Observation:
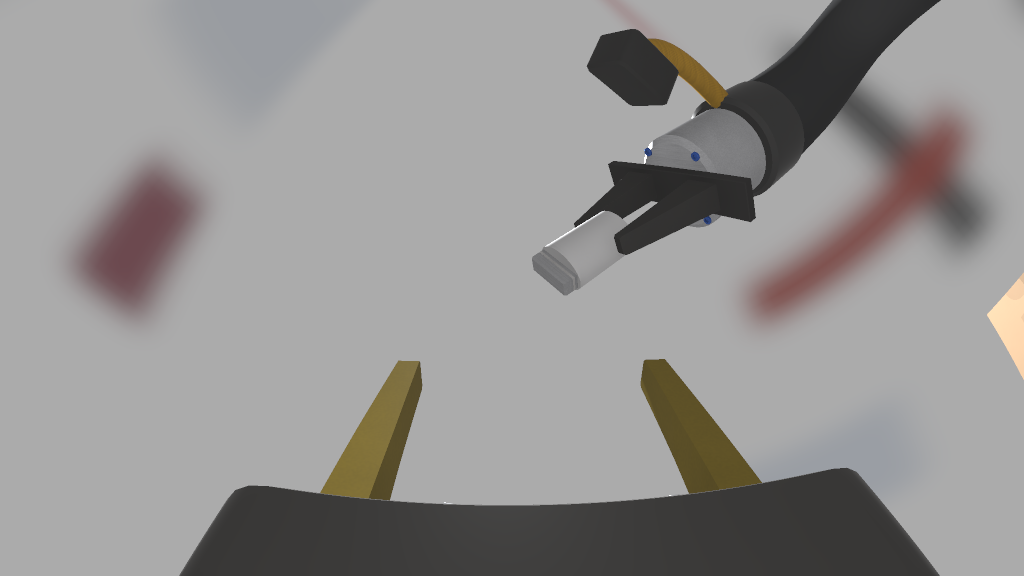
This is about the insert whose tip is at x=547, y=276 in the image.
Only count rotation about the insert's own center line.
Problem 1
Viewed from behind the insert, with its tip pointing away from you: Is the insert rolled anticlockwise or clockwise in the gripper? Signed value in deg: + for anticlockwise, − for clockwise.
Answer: 20
